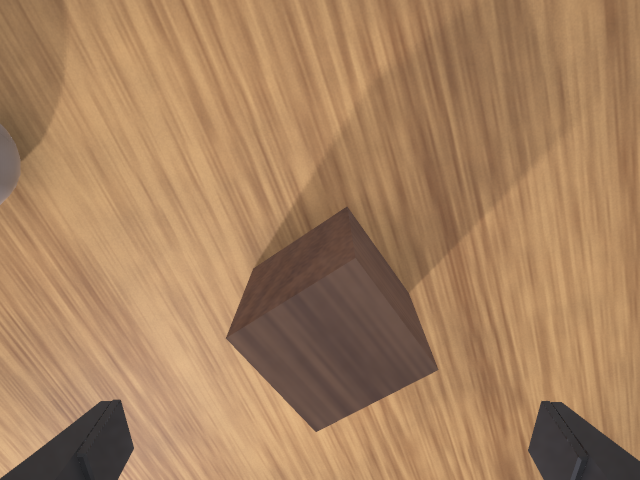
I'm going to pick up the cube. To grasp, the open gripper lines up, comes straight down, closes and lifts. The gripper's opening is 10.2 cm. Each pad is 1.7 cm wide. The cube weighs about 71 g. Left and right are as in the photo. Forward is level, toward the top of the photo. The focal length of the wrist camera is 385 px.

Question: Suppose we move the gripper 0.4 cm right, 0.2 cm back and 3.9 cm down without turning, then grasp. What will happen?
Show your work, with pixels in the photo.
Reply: Open fingertips: [194, 336] and [489, 336]
Their height above the table: 3.9 cm
Way in: clear.
The fingers overlap it by 1.0 cm from their tips.
Width at the pads: 6.8 cm
Once gripped, the pads press on it head-on.
Weight: about 71 g
Center of mass: [332, 311], 0.1 cm horizontally from the middle of where it's gripped
The pads can hold that.
Answer: It's held firmly, and lifts cleanly.

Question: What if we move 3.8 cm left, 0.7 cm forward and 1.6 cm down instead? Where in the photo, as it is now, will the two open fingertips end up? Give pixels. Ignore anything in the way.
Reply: [18, 359] and [374, 360]

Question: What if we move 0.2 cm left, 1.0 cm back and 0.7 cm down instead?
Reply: [139, 427] and [504, 429]

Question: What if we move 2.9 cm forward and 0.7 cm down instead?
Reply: [118, 311] and [545, 310]

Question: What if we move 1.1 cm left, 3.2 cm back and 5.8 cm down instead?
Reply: [181, 366] and [421, 366]

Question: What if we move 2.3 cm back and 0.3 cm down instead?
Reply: [148, 475] and [510, 478]

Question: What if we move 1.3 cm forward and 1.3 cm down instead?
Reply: [142, 347] and [519, 347]

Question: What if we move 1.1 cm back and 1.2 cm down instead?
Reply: [155, 418] and [504, 419]

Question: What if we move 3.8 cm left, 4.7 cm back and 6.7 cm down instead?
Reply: [136, 379] and [356, 379]
